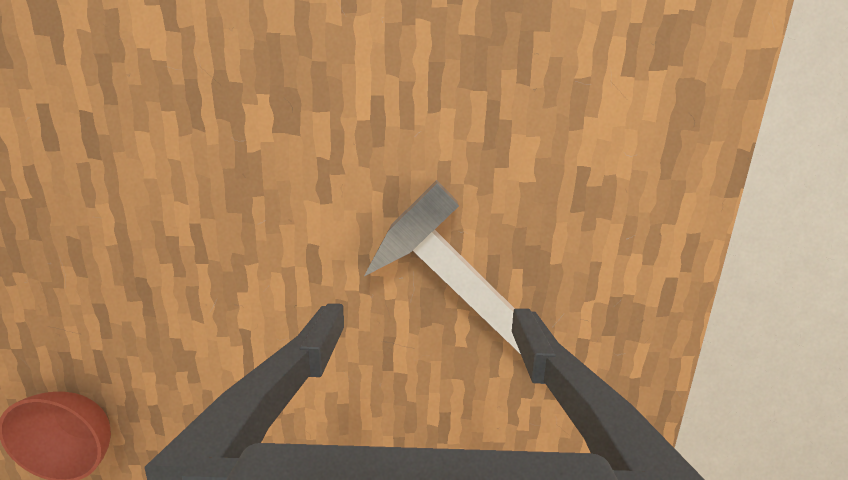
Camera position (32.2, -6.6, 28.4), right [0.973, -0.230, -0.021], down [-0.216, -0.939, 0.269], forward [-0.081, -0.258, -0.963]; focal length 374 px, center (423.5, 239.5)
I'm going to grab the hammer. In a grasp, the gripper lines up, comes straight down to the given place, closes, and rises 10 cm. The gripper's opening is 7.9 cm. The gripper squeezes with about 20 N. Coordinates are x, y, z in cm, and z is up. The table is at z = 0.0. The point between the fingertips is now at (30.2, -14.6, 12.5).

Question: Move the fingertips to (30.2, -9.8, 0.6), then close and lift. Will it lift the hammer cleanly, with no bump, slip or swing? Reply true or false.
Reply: false
